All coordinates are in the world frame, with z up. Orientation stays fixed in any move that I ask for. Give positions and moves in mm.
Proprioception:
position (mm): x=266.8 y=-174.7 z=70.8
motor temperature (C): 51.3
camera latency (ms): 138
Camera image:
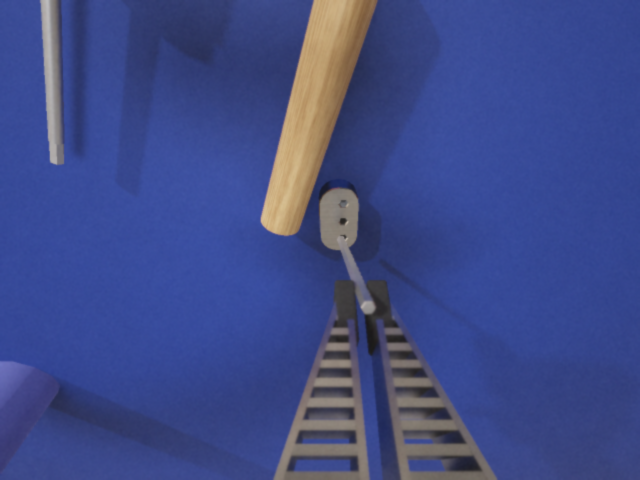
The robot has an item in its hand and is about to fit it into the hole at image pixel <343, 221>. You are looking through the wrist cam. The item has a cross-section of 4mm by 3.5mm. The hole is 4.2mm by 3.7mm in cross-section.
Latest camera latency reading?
138 ms
